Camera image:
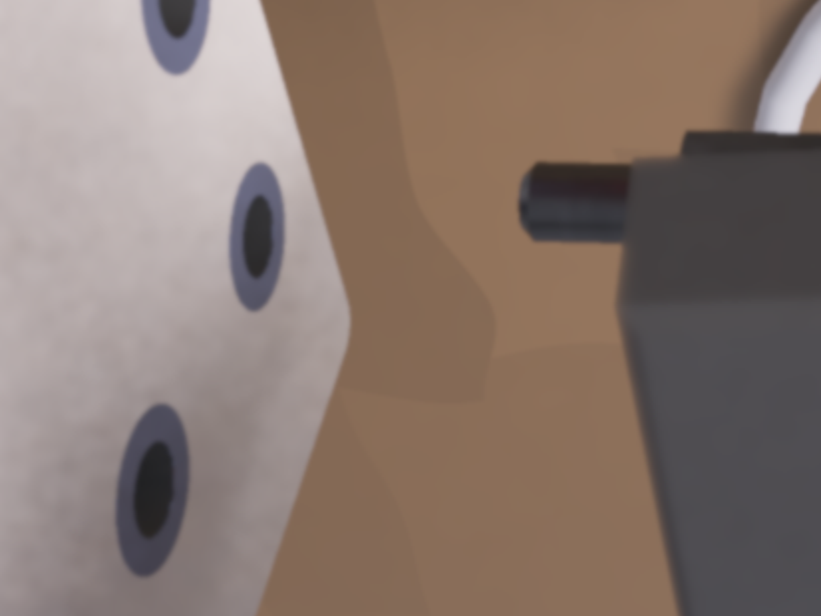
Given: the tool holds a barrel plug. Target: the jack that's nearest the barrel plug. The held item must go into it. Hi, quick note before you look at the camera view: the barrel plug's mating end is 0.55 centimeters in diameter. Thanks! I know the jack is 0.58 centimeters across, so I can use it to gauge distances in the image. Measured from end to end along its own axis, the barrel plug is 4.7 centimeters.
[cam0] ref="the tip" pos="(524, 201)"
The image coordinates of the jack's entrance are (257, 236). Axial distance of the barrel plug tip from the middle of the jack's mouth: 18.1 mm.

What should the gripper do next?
Move the barrel plug 2.8 mm down in the image. Then guide it straight in.
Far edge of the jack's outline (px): (273, 236)
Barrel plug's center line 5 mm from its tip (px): (597, 203)
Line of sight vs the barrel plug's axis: 77°
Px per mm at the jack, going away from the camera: 5.5
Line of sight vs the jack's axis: 69°
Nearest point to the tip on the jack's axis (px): (521, 243)
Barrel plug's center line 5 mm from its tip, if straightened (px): (597, 203)
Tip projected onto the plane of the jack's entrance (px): (262, 195)
